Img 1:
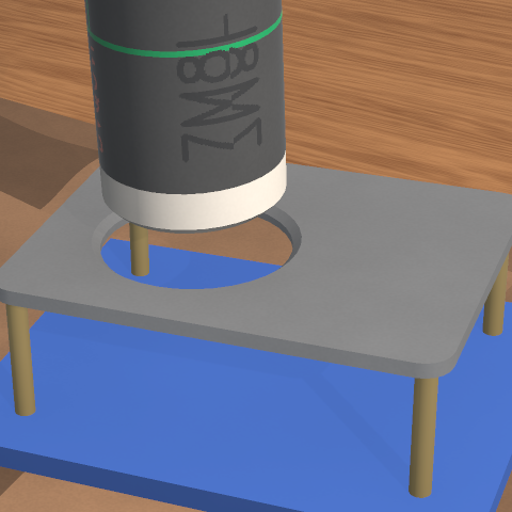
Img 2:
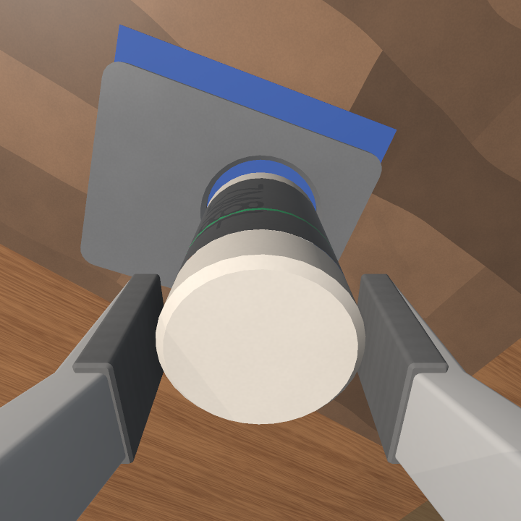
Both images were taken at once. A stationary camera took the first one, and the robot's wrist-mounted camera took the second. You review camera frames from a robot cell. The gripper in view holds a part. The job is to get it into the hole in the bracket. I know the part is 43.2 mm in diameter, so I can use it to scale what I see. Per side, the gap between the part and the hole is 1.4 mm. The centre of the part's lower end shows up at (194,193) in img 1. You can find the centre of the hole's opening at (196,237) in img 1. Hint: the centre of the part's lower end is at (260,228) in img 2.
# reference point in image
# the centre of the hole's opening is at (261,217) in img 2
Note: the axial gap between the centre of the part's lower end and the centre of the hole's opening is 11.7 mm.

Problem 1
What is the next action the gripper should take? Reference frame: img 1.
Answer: It's lined up and straight, so guide it straight in.
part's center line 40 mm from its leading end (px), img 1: (184,33)
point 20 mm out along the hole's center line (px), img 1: (194,161)
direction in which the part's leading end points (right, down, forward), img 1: [0.08, 0.85, 0.51]
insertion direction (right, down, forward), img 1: [0.05, 0.86, 0.50]
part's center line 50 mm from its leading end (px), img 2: (260,296)
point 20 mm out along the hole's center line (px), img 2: (259,236)
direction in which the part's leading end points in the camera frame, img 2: [0.00, -0.43, 0.90]
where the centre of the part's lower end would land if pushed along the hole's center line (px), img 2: (261,217)
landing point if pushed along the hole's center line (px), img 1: (195,237)
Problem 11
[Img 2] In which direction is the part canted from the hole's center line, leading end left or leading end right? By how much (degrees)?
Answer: left, 2 deg
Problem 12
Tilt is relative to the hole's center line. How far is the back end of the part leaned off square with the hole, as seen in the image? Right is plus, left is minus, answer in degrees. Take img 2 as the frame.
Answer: 2°
